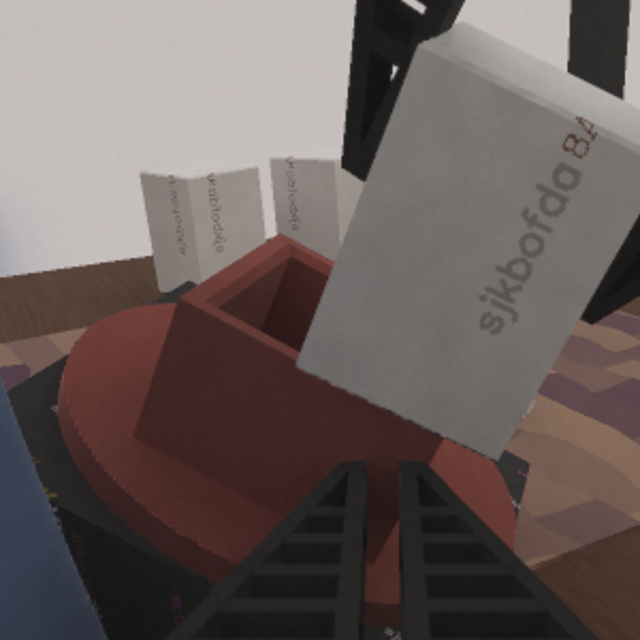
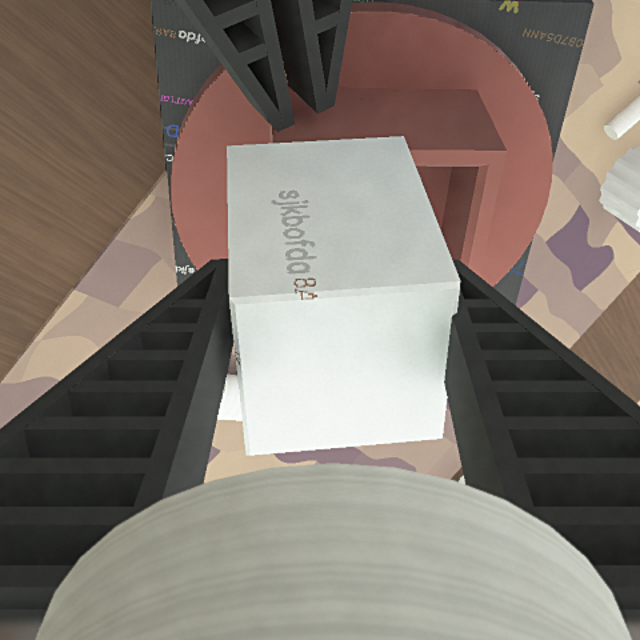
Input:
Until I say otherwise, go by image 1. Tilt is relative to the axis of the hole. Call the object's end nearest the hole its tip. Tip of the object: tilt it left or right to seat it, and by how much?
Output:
Left by 2°
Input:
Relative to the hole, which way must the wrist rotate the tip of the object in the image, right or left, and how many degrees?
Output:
Left, 2 degrees
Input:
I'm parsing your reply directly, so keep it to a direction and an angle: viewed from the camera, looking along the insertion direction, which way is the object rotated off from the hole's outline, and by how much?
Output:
counterclockwise 3°
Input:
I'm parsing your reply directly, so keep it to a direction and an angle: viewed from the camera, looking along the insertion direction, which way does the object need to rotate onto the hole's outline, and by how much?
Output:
clockwise 3°
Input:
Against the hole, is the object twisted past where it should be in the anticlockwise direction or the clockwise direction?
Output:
anticlockwise
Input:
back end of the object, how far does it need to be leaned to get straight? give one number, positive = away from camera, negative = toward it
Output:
+2°
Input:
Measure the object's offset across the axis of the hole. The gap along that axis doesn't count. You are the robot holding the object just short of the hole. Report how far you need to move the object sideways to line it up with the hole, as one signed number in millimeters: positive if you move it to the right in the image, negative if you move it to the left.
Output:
-17 mm
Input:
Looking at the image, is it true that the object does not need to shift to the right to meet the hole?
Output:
Yes
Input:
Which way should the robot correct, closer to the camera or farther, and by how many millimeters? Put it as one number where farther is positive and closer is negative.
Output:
+12 mm
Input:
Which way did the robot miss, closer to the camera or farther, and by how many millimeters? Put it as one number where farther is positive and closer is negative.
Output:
-12 mm
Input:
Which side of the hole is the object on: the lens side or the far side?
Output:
the lens side
